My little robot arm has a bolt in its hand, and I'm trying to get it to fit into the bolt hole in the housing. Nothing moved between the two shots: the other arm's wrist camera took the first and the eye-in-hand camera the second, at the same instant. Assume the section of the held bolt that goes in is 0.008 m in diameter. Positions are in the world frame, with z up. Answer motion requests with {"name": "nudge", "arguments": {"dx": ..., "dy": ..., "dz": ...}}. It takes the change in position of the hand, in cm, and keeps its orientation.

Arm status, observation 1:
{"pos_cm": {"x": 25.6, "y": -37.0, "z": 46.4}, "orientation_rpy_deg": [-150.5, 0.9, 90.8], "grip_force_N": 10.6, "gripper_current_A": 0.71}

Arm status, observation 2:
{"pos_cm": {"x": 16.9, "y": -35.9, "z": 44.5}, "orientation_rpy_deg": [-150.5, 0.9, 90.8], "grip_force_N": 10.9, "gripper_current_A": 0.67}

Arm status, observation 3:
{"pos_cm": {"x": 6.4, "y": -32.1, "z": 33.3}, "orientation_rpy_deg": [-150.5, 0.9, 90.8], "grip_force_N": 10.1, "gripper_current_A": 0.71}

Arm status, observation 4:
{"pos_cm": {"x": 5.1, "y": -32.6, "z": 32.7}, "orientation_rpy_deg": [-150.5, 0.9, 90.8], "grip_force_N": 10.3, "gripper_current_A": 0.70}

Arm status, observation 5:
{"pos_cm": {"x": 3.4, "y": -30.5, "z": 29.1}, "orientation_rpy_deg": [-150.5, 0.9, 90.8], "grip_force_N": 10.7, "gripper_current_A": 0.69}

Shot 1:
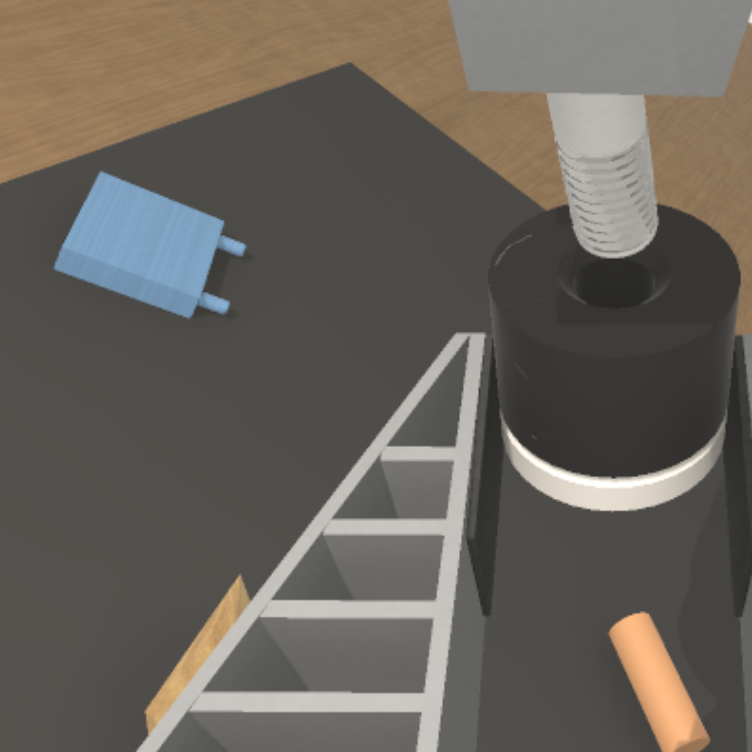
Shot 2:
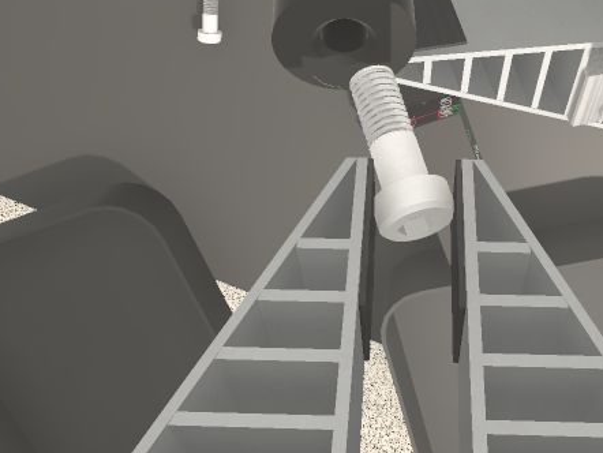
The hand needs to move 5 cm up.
{"name": "nudge", "arguments": {"dx": 0.0, "dy": 0.0, "dz": 5.0}}
